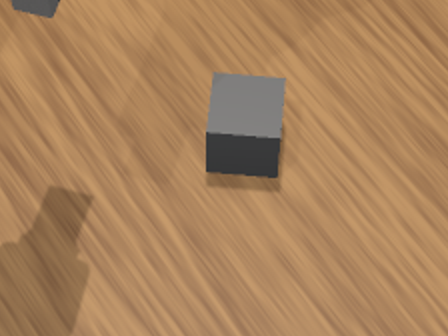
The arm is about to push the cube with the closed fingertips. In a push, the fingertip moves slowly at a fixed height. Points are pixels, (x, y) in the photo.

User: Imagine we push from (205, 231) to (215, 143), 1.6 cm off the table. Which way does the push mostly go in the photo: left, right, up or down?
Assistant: up

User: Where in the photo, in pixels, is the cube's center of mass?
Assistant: (245, 125)

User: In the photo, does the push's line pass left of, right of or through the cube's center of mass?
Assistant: Left of it

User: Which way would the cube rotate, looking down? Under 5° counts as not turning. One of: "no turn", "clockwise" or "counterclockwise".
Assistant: clockwise
